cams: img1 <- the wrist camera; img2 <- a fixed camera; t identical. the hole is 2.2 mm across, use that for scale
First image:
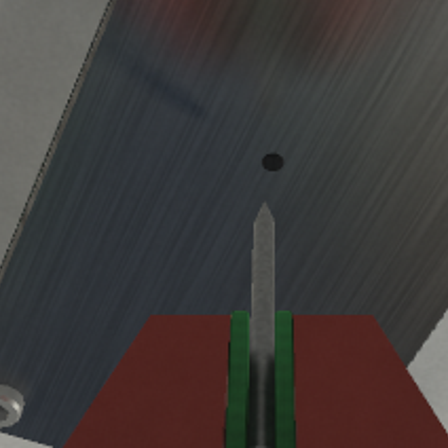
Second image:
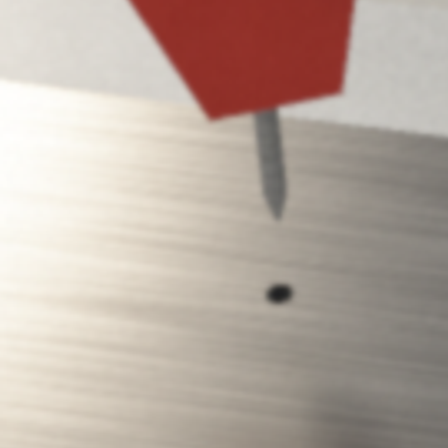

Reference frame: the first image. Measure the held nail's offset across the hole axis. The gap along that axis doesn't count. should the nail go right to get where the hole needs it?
yes
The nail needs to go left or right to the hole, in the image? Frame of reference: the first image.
Right
